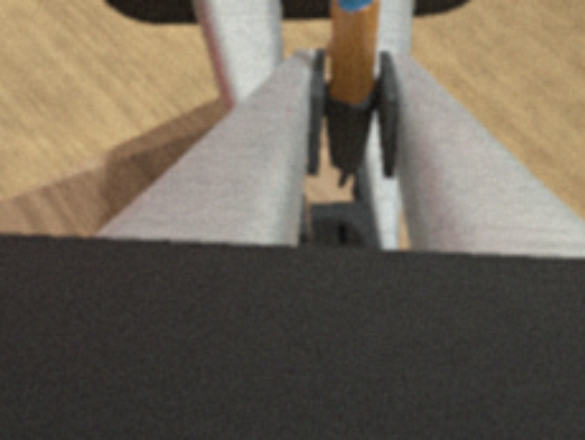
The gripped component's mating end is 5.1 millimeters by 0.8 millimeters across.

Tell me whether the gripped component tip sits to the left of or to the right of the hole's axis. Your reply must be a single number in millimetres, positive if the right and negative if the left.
0
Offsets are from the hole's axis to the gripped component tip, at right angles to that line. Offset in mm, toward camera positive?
-2 mm
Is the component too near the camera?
No
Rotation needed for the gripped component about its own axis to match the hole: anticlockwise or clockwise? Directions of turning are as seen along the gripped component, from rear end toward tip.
Anticlockwise
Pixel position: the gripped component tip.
(345, 180)
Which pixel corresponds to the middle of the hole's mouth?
(342, 233)
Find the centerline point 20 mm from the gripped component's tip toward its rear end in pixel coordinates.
(351, 96)
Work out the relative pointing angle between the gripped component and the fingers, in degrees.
69
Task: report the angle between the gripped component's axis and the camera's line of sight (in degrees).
46
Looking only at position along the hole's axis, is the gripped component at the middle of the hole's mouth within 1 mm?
No
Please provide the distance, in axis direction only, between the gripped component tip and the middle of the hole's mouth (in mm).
12
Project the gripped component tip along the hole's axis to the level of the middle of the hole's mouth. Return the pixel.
(343, 227)
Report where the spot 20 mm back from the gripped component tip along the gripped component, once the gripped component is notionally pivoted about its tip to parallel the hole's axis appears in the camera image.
(350, 97)
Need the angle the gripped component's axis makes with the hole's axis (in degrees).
1
